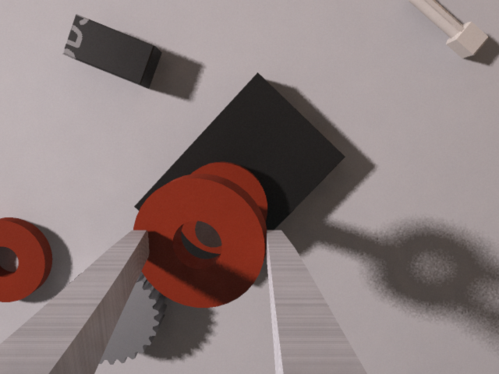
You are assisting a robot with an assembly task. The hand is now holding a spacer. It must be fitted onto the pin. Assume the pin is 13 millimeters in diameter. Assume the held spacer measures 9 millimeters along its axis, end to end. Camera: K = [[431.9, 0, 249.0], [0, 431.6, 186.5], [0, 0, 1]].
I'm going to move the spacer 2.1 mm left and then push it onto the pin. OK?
Not yet. That move goes the wrong way. Tilt the spacer's back end 9° right and 5° up in the image, pivoting on its leading end. Shift the spacer 2.1 mm right. Then push it straight on.
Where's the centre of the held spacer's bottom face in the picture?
[204, 236]
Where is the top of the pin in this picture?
[213, 229]
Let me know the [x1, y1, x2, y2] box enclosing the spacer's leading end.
[143, 173, 267, 295]
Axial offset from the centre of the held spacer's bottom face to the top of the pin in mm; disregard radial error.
Unclear when looking along the axis: roughly 4 to 20 mm. A look from the side would help.
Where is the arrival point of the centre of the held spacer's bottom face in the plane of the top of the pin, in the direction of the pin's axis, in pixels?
[207, 229]
